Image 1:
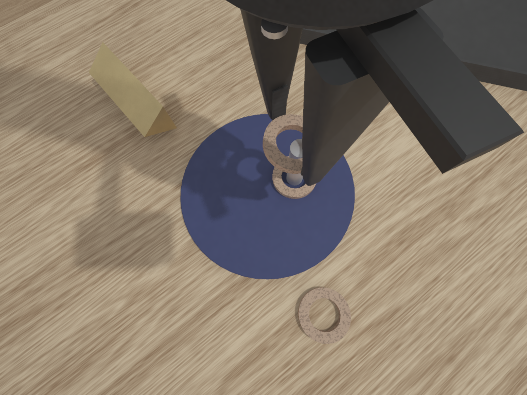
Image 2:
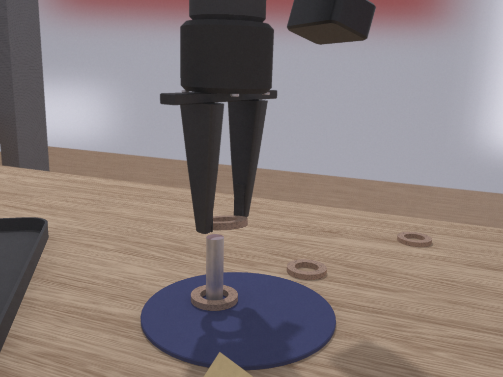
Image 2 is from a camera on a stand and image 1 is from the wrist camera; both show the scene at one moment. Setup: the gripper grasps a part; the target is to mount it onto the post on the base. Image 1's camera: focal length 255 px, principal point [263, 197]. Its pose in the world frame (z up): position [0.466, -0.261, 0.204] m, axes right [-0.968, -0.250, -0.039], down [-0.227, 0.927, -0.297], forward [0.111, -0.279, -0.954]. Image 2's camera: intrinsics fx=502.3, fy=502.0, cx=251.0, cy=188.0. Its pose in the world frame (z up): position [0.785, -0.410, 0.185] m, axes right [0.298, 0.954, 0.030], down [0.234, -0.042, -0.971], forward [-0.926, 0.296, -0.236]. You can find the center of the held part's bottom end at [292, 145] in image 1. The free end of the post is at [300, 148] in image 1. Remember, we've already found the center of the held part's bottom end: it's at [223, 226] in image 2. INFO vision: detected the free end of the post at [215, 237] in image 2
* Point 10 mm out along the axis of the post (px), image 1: [302, 139]
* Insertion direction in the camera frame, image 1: [0.04, 0.30, 0.95]
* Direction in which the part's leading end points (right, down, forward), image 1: [-0.12, 0.28, 0.95]
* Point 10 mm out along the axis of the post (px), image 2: [215, 223]
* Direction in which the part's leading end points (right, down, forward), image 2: [0.04, 0.99, 0.10]
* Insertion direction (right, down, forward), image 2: [-0.03, 0.97, 0.24]
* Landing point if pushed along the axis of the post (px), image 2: [223, 238]
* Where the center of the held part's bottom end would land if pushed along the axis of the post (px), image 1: [291, 153]
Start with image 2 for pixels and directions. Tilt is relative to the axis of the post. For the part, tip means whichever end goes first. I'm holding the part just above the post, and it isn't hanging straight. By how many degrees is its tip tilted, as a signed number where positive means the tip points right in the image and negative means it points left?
3°
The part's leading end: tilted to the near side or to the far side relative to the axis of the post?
Near side
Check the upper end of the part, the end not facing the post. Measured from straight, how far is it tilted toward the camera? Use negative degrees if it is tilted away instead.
-8°
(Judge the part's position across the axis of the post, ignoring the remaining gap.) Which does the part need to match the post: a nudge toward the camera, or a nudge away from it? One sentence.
It needs a nudge away from the camera.
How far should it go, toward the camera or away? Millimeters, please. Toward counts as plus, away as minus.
-3.1 mm
